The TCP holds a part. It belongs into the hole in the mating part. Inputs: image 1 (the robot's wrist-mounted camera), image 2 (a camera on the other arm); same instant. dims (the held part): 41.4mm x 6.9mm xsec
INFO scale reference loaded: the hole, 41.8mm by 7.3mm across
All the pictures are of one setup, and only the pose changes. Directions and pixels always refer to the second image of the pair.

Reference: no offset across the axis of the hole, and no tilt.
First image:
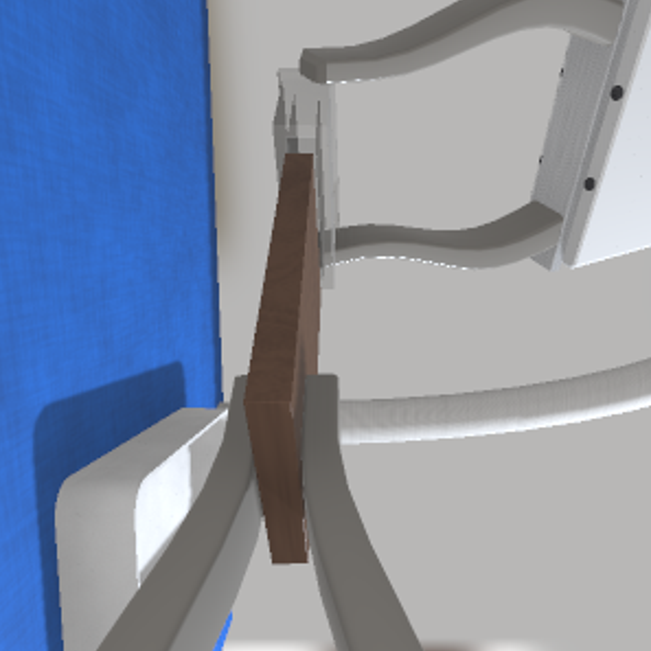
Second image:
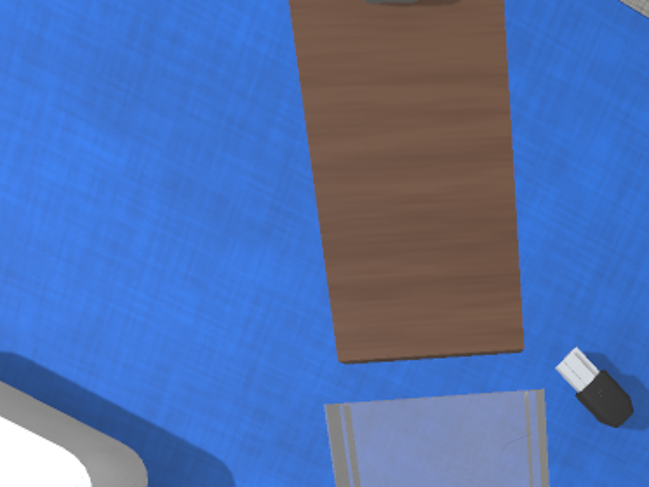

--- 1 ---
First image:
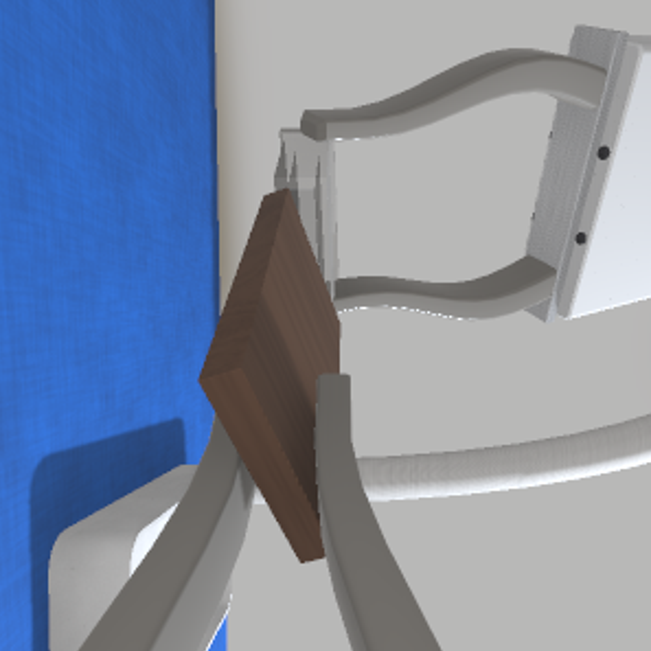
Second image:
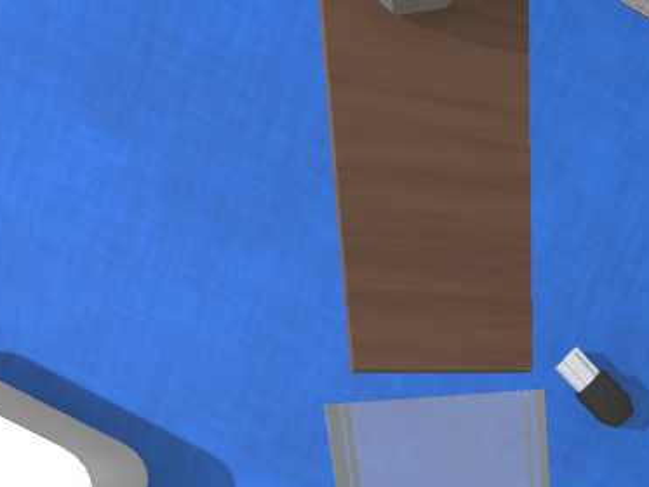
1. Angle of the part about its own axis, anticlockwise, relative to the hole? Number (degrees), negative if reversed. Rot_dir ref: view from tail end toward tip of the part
18
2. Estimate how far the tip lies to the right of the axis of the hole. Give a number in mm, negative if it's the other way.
2
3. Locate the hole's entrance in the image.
(437, 397)

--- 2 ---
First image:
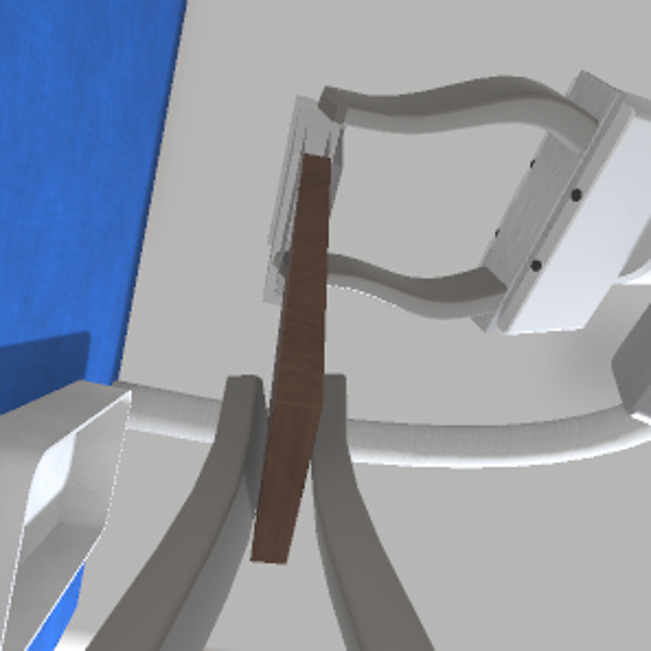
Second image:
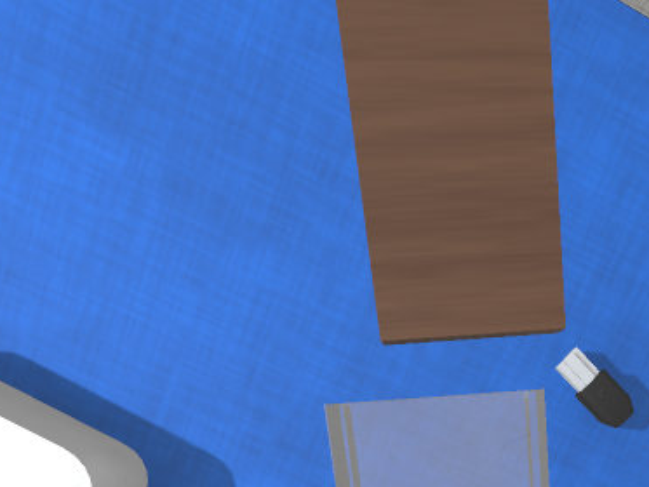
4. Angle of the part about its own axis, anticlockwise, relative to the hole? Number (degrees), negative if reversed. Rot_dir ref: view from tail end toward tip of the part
4
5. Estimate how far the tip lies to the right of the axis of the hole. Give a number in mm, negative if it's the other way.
10
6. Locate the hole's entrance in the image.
(437, 397)

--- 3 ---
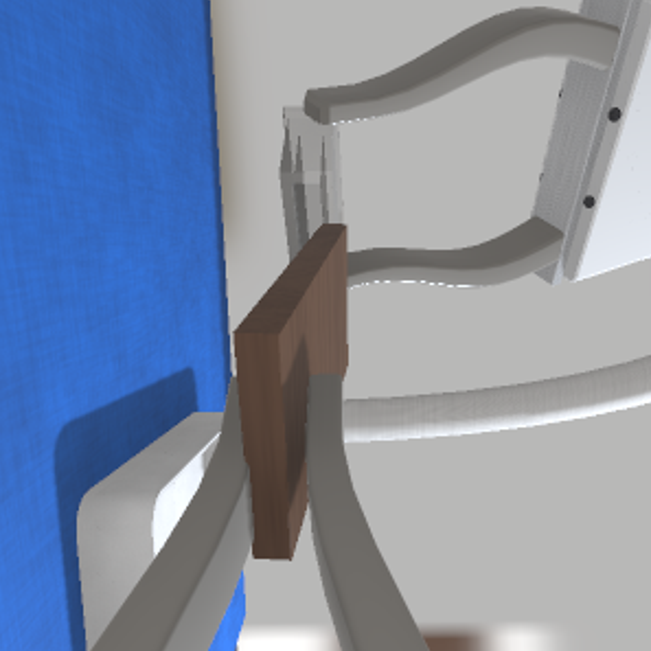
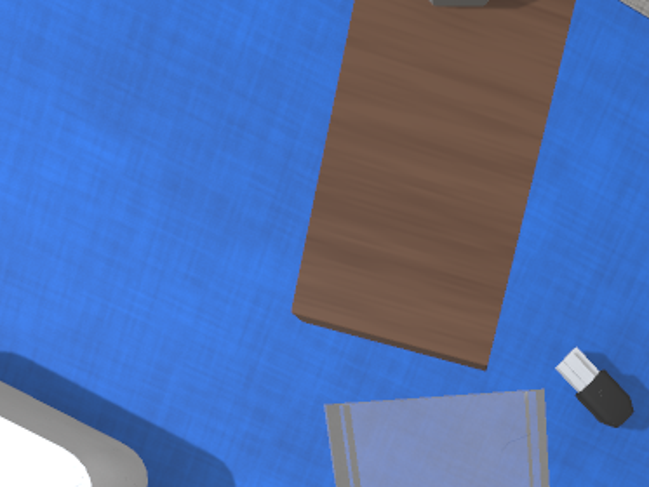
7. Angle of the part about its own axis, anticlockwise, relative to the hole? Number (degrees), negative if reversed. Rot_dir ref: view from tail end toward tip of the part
-1
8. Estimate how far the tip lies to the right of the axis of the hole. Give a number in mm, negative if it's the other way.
-8
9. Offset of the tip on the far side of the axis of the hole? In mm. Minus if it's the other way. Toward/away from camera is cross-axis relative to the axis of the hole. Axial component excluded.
-6
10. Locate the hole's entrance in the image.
(437, 397)

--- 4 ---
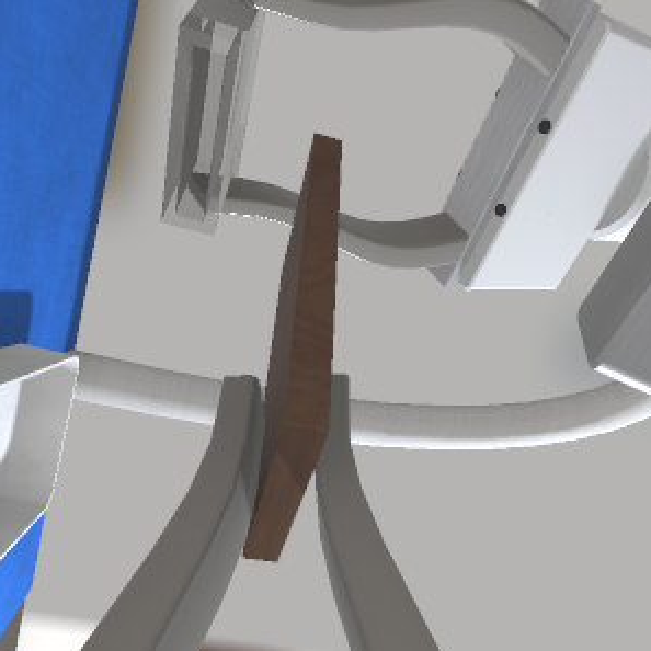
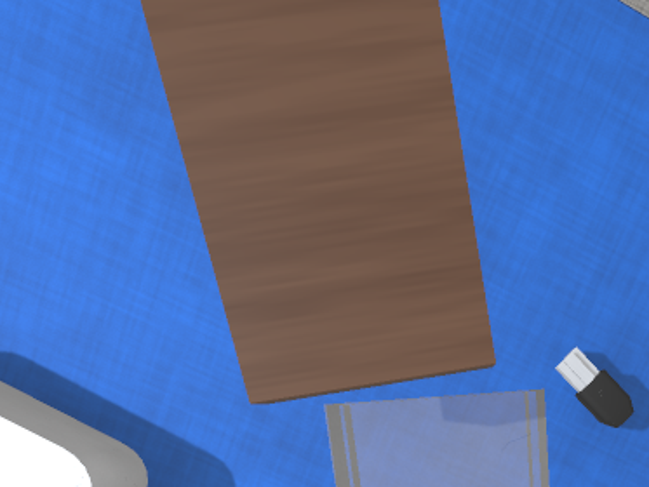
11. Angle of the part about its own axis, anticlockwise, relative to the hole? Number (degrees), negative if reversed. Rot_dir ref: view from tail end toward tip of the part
1
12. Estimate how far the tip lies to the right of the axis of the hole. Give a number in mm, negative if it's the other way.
-11
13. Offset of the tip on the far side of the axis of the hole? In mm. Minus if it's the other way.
-29
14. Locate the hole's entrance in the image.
(437, 397)
